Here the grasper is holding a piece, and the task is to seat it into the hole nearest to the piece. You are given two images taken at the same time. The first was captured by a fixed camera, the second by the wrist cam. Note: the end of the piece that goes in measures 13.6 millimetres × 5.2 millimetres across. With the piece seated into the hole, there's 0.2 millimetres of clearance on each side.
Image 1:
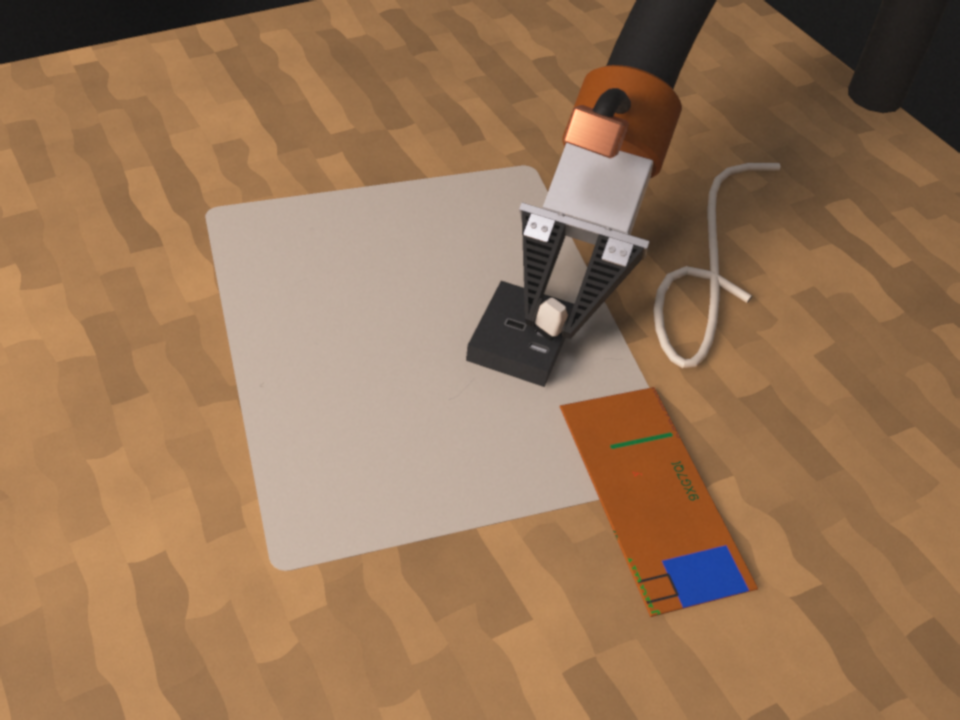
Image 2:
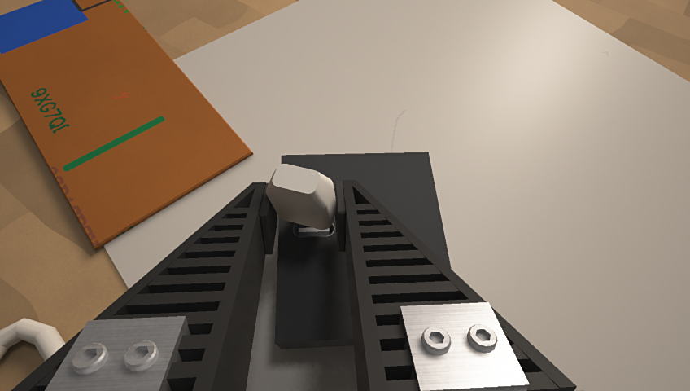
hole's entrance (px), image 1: (545, 334)
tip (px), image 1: (545, 334)
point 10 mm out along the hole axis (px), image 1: (546, 324)
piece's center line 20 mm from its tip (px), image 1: (552, 315)
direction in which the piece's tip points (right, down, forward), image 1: [-0.18, 0.64, 0.75]
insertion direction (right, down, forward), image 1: [-0.08, 0.64, 0.76]
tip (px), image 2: (311, 220)
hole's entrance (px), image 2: (313, 228)
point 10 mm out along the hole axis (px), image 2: (312, 216)
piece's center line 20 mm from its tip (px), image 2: (302, 195)
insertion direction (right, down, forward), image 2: [-0.04, 0.48, 0.88]
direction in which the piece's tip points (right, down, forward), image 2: [0.06, 0.44, 0.90]
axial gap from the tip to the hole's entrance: 2.2 mm
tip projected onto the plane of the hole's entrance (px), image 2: (311, 222)
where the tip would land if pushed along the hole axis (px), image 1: (545, 336)

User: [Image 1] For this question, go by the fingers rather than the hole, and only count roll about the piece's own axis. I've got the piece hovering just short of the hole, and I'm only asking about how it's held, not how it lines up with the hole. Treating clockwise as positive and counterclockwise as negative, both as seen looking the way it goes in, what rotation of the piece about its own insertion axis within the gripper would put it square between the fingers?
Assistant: -19°

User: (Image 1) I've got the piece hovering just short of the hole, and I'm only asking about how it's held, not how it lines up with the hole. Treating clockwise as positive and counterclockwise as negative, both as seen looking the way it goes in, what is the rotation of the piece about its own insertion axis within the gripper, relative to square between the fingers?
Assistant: 19°

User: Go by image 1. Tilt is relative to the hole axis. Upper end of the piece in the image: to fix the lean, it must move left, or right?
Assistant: left

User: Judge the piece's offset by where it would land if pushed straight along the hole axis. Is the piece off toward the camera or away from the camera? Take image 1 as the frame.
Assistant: toward the camera

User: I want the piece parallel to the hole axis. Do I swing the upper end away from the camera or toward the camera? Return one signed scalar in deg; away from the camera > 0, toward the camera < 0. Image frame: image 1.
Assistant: -1

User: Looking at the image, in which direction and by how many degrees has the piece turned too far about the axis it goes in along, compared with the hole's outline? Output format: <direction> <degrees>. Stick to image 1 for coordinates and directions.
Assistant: clockwise 19

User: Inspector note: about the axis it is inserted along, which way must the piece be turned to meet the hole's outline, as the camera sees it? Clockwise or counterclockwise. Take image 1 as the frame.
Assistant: counterclockwise

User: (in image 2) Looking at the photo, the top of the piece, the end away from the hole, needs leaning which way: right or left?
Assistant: right

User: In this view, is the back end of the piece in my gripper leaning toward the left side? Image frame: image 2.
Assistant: Yes
